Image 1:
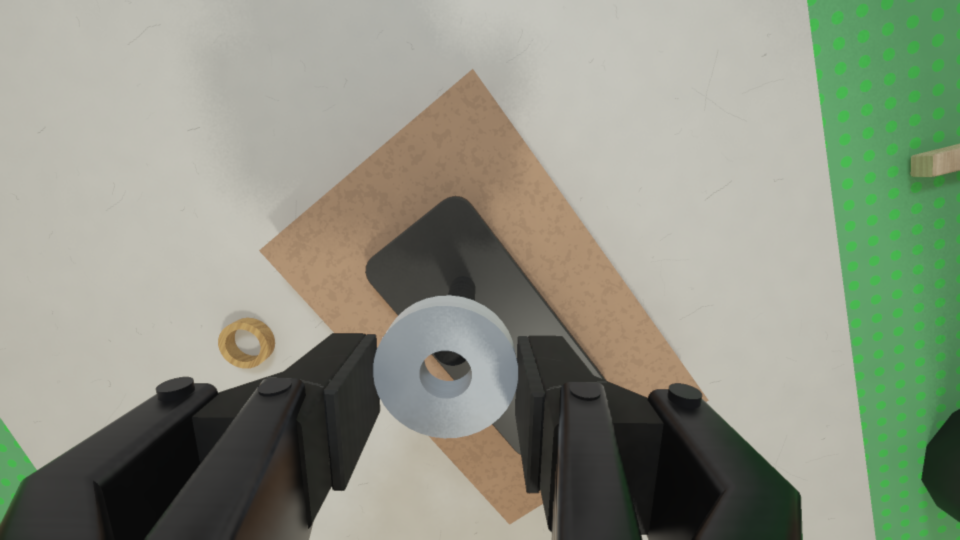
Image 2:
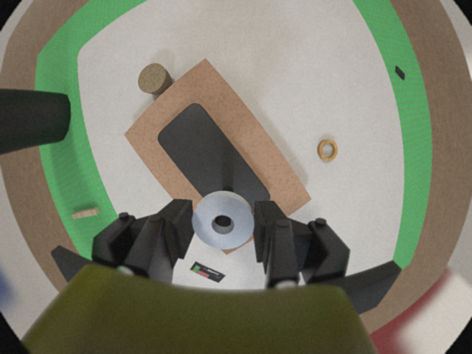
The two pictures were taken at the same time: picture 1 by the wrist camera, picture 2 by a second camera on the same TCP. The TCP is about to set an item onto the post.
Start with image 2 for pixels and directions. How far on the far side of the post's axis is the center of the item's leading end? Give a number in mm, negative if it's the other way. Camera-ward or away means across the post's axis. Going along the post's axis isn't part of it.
-3.0
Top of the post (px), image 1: (452, 347)
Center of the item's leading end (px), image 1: (448, 359)
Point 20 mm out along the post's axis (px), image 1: (444, 393)
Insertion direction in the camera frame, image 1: [0.00, -0.22, 0.97]
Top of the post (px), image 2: (222, 222)
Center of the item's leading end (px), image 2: (223, 218)
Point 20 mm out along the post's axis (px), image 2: (218, 243)
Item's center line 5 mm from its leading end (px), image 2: (223, 222)
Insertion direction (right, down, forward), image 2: [0.00, -0.22, 0.97]
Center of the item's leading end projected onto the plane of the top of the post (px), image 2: (223, 217)
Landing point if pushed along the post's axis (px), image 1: (448, 358)

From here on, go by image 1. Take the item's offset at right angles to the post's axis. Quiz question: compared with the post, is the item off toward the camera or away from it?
Away from it

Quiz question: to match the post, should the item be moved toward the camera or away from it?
Toward it
